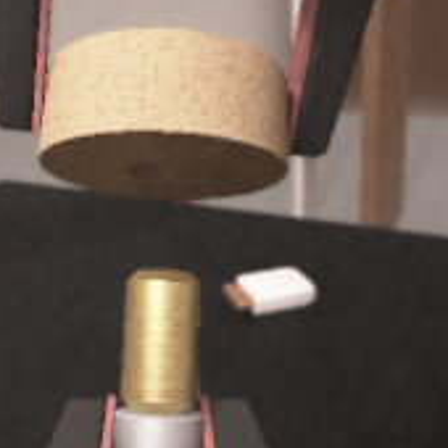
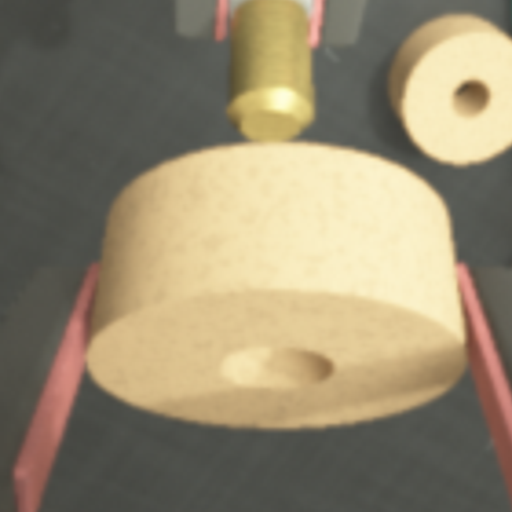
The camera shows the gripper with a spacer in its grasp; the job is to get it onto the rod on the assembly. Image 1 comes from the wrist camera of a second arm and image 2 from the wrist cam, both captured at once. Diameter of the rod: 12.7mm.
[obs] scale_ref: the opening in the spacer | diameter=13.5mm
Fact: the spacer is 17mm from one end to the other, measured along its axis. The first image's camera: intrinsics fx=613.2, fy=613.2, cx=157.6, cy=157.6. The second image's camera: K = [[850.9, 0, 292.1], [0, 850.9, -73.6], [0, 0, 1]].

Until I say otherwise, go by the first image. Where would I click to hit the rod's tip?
(163, 272)

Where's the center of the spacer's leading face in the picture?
(162, 172)

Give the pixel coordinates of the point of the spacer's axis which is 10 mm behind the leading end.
(165, 119)

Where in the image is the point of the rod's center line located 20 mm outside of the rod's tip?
(167, 160)

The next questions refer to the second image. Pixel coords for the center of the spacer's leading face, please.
(278, 233)

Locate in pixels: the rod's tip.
(270, 126)

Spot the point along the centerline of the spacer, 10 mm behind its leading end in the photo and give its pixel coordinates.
(277, 311)

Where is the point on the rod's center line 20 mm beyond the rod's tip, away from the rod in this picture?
(270, 258)

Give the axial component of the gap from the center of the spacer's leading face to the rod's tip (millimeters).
17.3

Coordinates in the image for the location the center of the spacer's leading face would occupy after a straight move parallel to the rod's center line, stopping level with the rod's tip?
(277, 120)

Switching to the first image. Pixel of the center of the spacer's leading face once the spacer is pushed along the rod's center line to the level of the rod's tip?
(159, 271)

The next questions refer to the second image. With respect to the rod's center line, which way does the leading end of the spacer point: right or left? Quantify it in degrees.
1° right

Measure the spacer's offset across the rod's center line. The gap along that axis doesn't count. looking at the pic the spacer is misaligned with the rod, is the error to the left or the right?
to the right

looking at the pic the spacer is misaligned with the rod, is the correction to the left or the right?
to the left

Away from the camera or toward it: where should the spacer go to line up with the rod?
Away from it

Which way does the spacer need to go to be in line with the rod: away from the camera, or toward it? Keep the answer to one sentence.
It needs to go away from the camera.
